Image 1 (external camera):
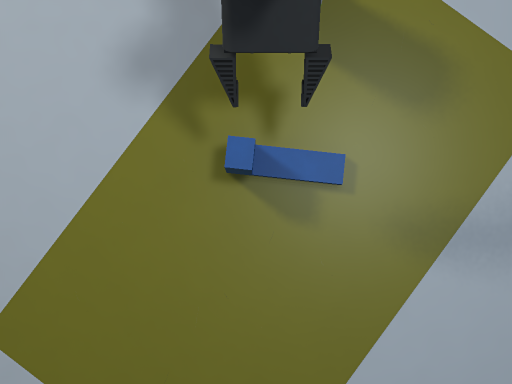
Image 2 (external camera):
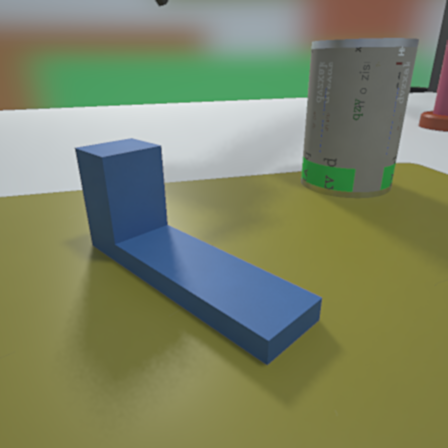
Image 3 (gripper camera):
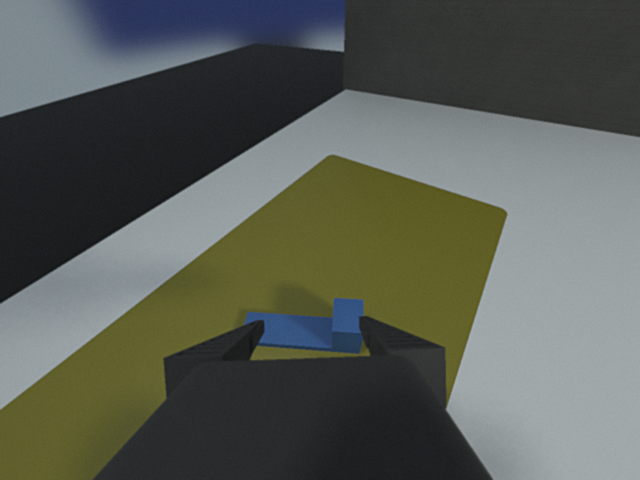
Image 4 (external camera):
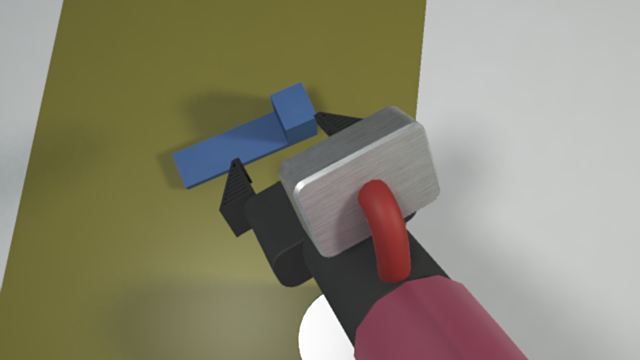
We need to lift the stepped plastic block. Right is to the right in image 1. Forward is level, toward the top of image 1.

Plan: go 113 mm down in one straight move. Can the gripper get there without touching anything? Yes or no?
No
